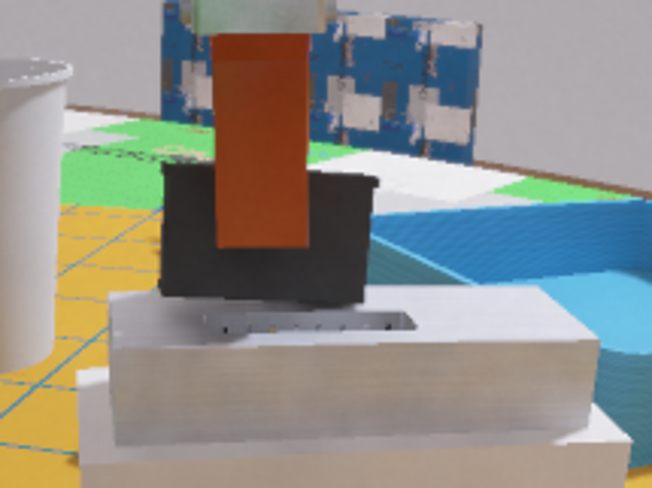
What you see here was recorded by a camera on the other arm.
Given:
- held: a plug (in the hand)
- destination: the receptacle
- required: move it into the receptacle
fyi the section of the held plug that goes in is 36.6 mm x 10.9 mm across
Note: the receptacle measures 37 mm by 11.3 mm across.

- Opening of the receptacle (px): (310, 321)
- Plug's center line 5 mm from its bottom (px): (262, 269)
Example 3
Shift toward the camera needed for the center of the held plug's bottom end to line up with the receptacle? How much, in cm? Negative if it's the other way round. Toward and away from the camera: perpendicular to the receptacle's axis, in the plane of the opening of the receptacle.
0.77
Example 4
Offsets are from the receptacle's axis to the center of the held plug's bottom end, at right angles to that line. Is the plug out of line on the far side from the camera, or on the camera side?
On the far side from the camera, 7.7 mm.
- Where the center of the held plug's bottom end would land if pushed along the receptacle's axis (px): (260, 306)
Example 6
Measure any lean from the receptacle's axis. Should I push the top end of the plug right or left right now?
Left
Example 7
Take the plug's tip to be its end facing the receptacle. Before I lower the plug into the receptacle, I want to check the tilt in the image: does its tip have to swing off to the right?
Yes
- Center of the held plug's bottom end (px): (260, 296)
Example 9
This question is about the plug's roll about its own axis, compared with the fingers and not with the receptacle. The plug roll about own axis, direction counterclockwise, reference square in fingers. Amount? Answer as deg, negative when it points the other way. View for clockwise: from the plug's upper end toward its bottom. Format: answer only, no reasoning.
7
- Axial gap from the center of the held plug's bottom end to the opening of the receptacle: 0.19 cm
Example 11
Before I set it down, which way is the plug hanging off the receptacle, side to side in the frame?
Left
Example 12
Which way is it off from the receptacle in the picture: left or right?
Left
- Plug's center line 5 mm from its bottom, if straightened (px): (261, 269)
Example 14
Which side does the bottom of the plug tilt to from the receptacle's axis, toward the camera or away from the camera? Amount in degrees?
9 degrees toward
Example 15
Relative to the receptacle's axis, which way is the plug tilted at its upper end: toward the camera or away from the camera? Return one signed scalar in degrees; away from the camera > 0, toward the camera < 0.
9
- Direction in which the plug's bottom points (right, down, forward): [-0.08, 0.95, 0.29]
